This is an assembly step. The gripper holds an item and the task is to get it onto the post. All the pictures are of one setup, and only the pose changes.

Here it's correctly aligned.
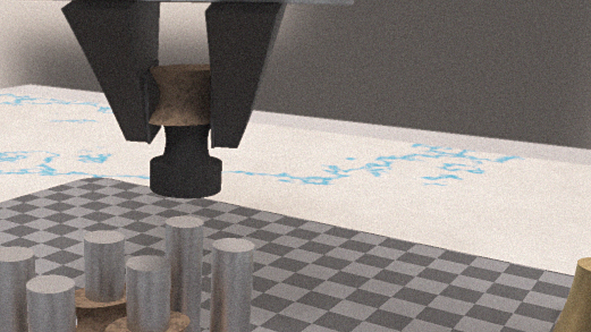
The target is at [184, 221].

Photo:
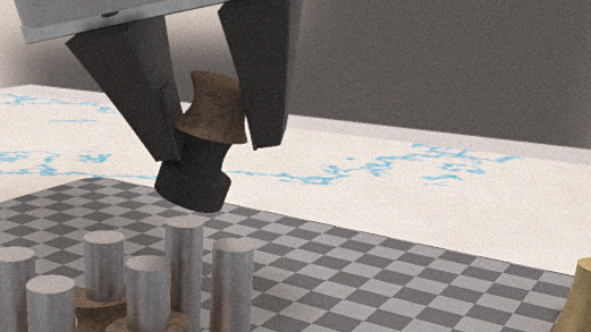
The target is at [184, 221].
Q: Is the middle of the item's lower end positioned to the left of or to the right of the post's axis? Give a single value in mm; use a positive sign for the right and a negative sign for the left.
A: 0.9
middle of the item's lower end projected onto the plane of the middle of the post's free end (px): [187, 223]
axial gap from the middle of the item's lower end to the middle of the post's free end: 9.3 mm

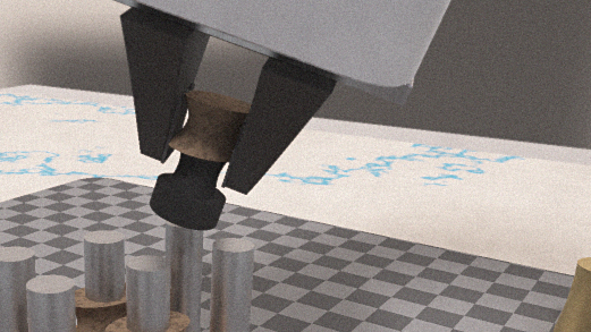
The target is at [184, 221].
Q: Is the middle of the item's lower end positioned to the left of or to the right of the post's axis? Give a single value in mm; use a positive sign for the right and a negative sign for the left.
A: -0.6
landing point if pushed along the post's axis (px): [182, 224]
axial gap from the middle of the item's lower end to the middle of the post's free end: 3.5 mm

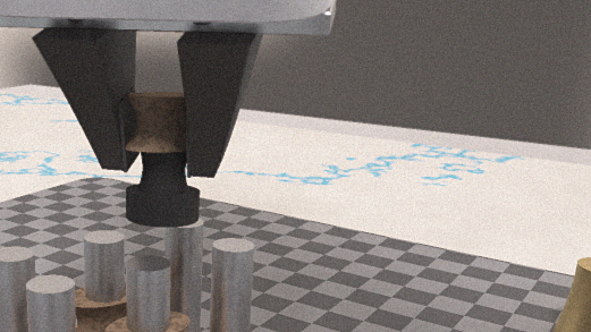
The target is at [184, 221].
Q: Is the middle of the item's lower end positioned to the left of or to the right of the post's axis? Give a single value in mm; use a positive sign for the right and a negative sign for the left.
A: -7.3
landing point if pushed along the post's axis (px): [161, 230]
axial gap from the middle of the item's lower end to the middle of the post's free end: 4.0 mm
